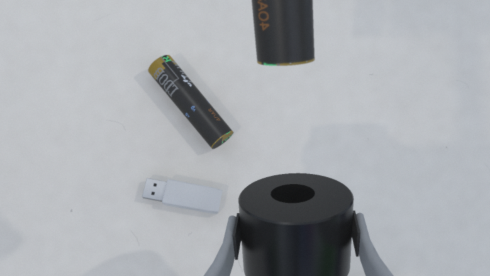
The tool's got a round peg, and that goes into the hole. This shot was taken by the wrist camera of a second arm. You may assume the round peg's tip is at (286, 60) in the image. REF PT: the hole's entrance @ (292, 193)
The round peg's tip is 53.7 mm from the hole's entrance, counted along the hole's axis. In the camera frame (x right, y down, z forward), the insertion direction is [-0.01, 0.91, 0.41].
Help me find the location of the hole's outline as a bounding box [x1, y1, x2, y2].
[270, 184, 314, 203]

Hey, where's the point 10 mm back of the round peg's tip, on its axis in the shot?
(283, 25)

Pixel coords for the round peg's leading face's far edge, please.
(286, 56)

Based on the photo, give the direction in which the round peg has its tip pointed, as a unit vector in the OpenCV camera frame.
[0.04, 0.91, 0.42]

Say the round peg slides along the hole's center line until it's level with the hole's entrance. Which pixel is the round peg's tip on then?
(289, 217)

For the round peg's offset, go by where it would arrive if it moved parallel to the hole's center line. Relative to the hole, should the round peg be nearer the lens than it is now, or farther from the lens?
Farther

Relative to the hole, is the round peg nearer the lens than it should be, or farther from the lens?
Nearer

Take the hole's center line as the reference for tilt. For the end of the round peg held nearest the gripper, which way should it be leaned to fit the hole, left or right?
right

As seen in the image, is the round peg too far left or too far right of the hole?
Too far left

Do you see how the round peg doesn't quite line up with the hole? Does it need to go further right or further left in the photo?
It needs to go further right.
